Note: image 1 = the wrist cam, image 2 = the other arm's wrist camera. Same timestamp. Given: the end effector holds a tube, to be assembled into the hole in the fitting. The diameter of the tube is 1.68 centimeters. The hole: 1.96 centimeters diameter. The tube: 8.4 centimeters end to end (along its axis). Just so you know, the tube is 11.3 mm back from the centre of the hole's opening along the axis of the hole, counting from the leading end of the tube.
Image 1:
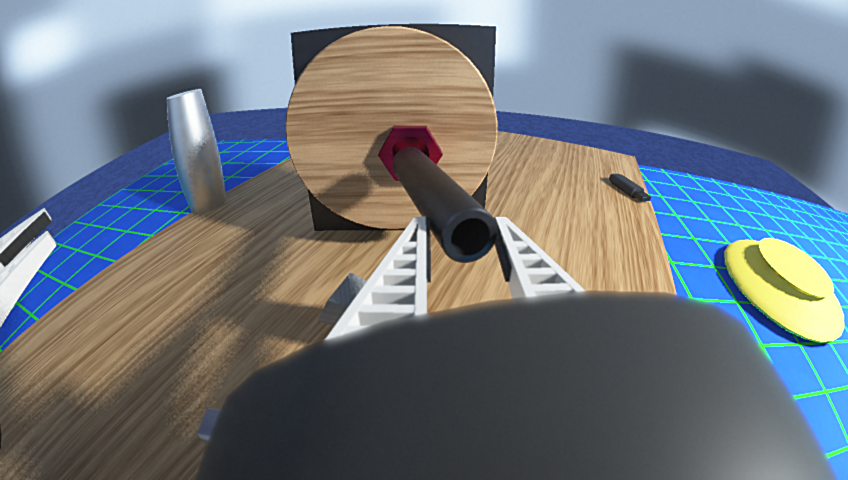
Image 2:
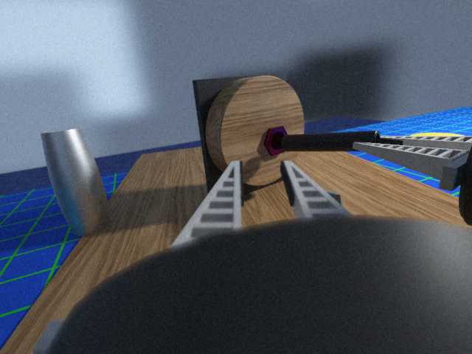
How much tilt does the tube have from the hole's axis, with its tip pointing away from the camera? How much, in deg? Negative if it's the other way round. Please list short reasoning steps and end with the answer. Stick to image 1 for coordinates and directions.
Tip at (409, 164)
50 mm back along its center line: (437, 197)
If it were straight, that would be at (404, 212)
The difference has a component of 16.5 px nearer to the camera
At about 2.49 px/mm, that's 16.5 / 2.49 = 6.6 mm
Its back end leans asin(6.6 / 50) = 8° that way, so its tip points further from the camera
=> 8

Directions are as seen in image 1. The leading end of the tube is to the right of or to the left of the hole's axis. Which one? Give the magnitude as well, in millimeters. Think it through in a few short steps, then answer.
Tip at (409, 164), hole at (410, 155)
Gap along the axis ≈ 11.3 mm
Pushed straight in, it lands at (410, 156)
Its miss has a component of 0.2 px to the right
Scale that way ≈ 1.96 px/mm
Offset = 0.2 / 1.96 = 0.1 mm
=> Right, 0.1 mm

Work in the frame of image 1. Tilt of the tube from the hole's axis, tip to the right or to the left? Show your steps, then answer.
Tip at (409, 164)
50 mm back along its center line: (437, 197)
If it were straight, that would be at (404, 212)
The difference has a component of 31.0 px to the right
At about 2.79 px/mm, that's 31.0 / 2.79 = 11.1 mm
Its back end leans asin(11.1 / 50) = 13° that way, so its tip points to the left
=> Left
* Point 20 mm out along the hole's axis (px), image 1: (408, 169)
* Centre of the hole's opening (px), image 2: (278, 141)
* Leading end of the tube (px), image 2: (286, 143)
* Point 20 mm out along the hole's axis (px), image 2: (292, 143)
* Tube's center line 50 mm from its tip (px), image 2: (334, 142)
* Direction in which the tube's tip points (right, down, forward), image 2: [-0.72, -0.07, 0.69]
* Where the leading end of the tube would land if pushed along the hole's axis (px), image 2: (278, 141)

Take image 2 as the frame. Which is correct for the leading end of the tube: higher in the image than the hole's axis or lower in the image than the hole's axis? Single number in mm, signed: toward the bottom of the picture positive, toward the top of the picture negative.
0.7

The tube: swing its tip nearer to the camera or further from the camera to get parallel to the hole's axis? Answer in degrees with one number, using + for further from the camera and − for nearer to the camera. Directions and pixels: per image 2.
11

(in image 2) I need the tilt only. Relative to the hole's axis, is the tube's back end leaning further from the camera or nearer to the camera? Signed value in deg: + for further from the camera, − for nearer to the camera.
11
